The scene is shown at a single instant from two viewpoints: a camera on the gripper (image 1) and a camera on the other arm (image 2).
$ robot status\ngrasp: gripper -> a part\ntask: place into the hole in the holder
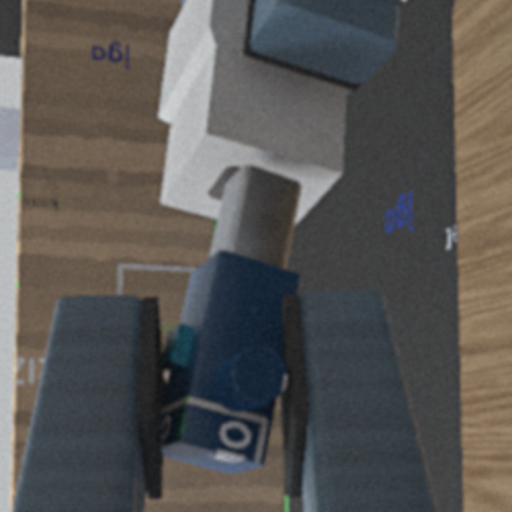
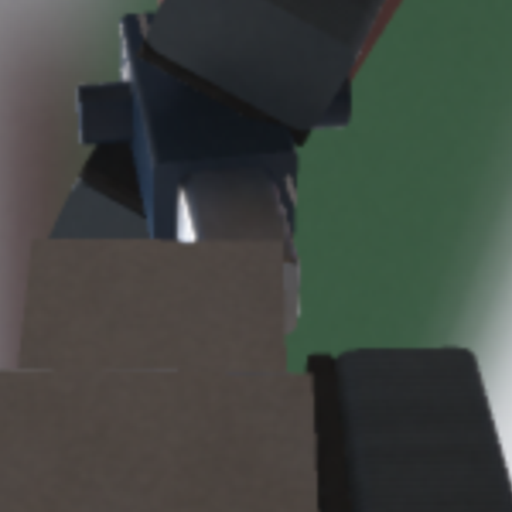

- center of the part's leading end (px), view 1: (263, 183)
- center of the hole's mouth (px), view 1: (247, 189)
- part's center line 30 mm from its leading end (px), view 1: (211, 432)
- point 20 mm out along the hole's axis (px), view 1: (234, 336)
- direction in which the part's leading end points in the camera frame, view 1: [0.20, -0.94, 0.28]
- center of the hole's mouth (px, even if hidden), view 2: (158, 327)
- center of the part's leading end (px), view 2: (250, 303)
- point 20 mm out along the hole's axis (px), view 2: (164, 150)
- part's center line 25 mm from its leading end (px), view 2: (199, 110)
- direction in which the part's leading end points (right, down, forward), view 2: [0.12, 0.70, -0.71]
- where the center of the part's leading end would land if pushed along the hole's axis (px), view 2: (250, 332)
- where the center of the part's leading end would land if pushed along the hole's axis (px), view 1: (265, 161)
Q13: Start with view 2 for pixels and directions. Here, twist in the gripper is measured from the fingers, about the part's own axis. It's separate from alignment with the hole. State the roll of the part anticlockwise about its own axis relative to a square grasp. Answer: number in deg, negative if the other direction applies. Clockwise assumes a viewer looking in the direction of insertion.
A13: -20
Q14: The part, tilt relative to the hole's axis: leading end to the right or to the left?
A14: right
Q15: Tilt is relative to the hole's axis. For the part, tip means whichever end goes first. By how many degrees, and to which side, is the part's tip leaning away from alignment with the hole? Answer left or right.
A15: 9 degrees, right
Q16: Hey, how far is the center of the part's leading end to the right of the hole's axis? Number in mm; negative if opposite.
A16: +7
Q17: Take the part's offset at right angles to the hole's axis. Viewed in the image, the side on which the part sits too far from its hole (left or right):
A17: Right
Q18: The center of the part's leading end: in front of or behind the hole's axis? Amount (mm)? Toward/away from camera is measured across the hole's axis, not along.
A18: 0 mm
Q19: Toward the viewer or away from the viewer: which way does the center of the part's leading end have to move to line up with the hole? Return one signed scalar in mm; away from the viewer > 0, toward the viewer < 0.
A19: 0
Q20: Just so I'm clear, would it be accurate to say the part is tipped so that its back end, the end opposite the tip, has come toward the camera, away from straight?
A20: No
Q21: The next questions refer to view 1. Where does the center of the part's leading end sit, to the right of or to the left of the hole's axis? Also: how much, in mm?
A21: right, 2 mm
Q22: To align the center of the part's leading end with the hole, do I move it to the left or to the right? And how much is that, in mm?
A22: left, 2 mm
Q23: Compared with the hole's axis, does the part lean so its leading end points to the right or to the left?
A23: right
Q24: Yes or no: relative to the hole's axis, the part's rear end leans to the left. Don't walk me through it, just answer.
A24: yes
